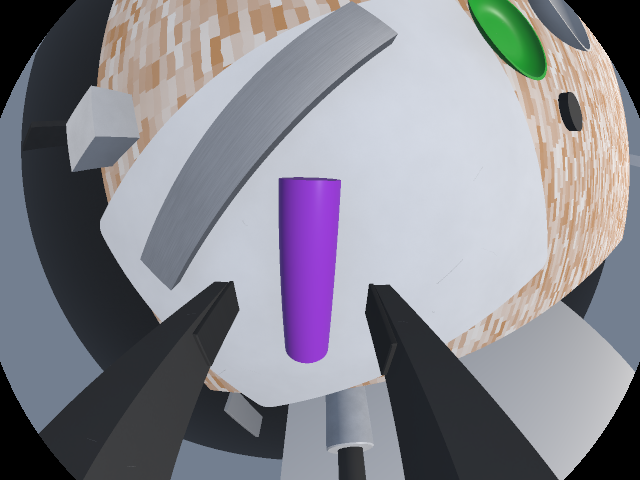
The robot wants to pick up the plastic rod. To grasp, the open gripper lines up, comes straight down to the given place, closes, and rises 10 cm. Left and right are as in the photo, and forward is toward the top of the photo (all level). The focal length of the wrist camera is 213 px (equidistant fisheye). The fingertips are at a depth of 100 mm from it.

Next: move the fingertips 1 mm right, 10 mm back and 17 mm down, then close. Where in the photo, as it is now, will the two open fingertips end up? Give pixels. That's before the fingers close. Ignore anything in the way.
[251, 294] and [361, 296]

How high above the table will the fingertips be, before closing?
34 mm

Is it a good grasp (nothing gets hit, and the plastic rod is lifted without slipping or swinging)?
No.

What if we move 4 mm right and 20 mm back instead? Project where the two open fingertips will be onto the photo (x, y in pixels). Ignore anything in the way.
[250, 325] and [369, 327]

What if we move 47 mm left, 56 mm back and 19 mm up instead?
[183, 373] and [277, 391]

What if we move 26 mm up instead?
[217, 329] and [378, 335]

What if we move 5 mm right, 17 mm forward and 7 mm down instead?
[244, 259] and [376, 260]
